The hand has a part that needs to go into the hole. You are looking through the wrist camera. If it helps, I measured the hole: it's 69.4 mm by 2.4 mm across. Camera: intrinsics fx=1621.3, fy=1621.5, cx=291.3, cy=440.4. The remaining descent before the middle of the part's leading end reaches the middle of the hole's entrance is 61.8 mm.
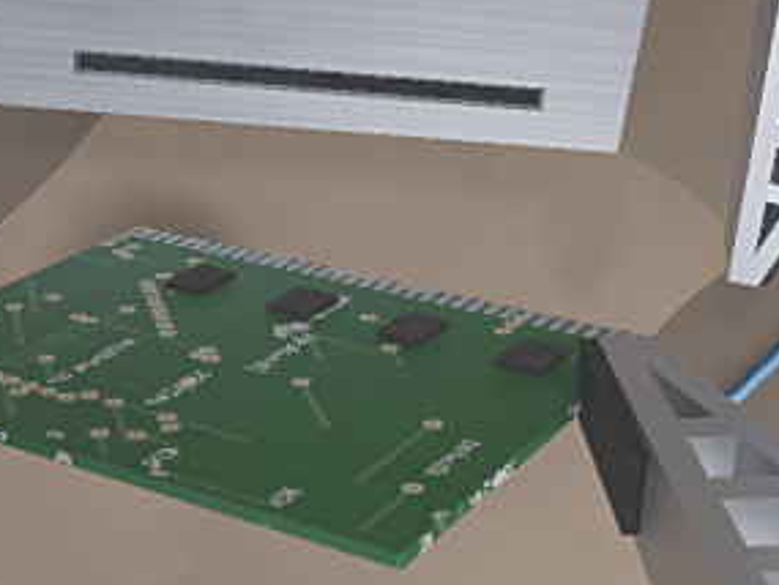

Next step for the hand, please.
Swing the part's back end 33.0 deg to the right and 12.4 deg further from the camera, pivoting on its leading end. Twist it 6.6 deg clockwise, as seen from its back end. Move the part 4 mm to the left and 4 mm nearer to the camera. Then slide it straight in.
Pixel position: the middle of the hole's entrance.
(312, 81)
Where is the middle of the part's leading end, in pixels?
(375, 282)
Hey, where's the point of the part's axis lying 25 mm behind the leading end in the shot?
(258, 351)
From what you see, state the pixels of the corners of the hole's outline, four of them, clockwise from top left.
(82, 54), (538, 91), (535, 107), (81, 70)
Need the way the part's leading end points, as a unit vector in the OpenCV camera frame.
[0.54, -0.36, 0.76]
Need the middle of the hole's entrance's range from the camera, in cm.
24.8 cm
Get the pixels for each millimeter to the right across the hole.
6.7
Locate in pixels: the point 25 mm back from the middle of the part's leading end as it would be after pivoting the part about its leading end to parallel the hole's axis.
(395, 386)
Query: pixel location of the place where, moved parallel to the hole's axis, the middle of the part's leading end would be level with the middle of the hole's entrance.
(341, 104)
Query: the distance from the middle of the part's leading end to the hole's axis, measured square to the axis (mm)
6
